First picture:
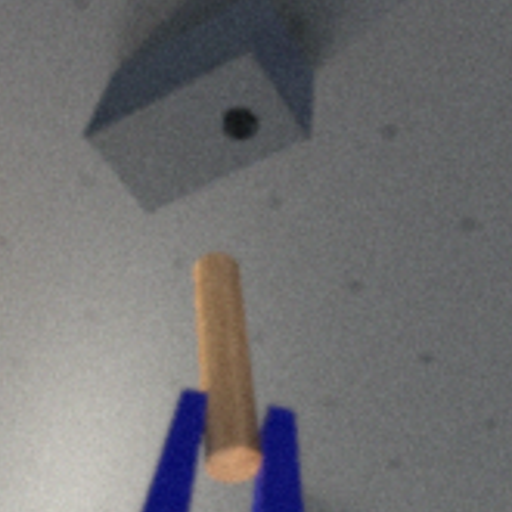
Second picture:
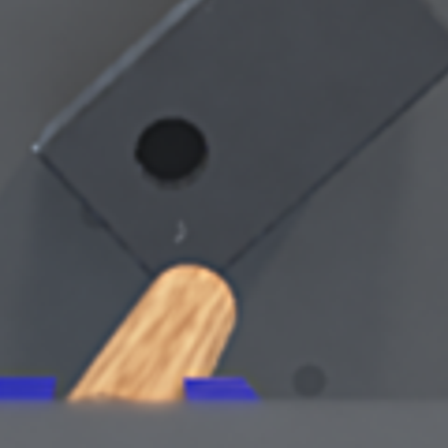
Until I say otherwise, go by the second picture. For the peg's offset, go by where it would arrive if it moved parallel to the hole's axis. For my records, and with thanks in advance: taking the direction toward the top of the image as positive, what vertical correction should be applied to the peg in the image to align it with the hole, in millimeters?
+7 mm
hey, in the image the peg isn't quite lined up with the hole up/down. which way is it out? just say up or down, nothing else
down
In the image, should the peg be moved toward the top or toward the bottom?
Top
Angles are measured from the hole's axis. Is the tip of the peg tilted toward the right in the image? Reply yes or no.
yes
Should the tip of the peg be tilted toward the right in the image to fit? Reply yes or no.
no
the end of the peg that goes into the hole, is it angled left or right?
right
